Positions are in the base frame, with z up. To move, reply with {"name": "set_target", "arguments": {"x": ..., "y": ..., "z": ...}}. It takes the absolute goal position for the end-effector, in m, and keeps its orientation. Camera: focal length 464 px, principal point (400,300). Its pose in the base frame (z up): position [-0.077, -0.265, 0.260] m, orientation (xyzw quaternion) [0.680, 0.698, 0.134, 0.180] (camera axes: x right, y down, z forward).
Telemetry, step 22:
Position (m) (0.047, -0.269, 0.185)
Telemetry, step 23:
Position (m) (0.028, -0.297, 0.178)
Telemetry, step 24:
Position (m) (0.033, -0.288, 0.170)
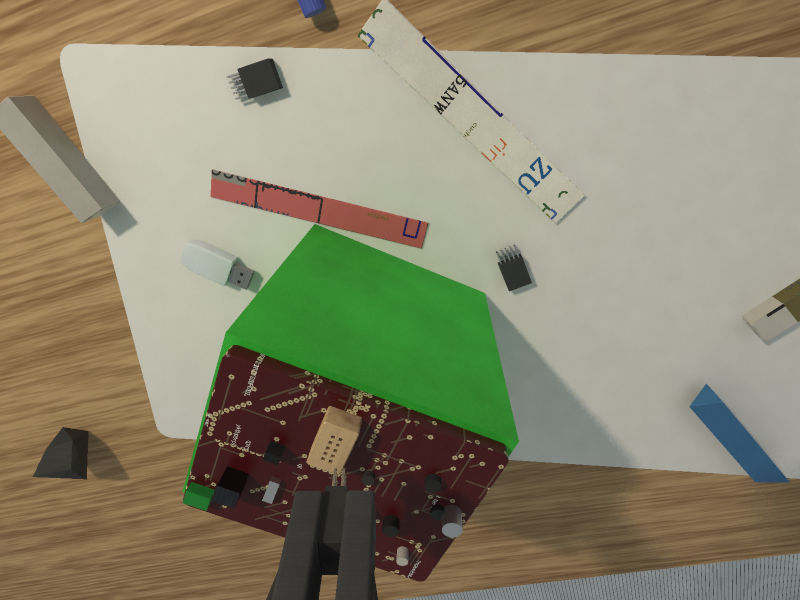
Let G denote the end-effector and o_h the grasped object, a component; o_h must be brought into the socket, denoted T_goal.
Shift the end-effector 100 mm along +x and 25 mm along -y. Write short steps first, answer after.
Now at (0.033, -0.288, 0.170)
Move by (0.100, -0.025, 0.000)
x: 0.033 + 0.100 = 0.133
y: -0.288 - 0.025 = -0.313
z: 0.170 + 0.000 = 0.170
Answer: {"name": "set_target", "arguments": {"x": 0.133, "y": -0.313, "z": 0.170}}
